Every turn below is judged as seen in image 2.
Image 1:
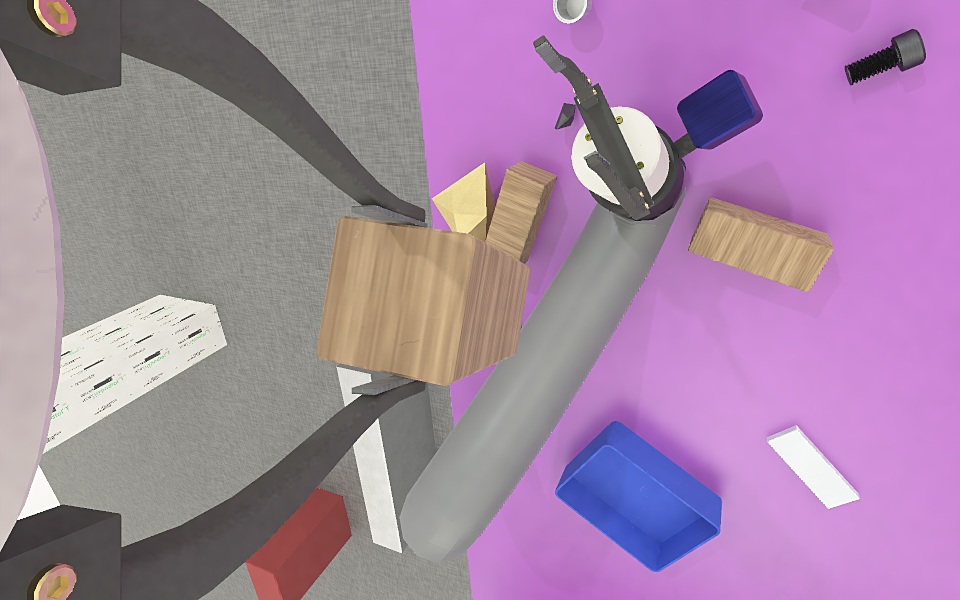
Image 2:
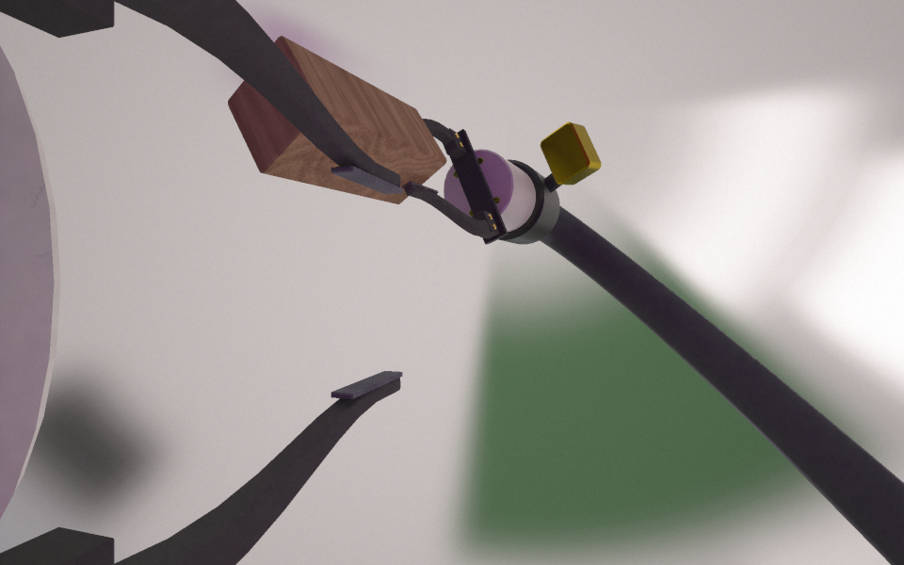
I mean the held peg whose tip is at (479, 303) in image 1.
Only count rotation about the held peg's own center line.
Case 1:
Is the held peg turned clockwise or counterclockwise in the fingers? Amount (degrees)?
10 degrees counterclockwise
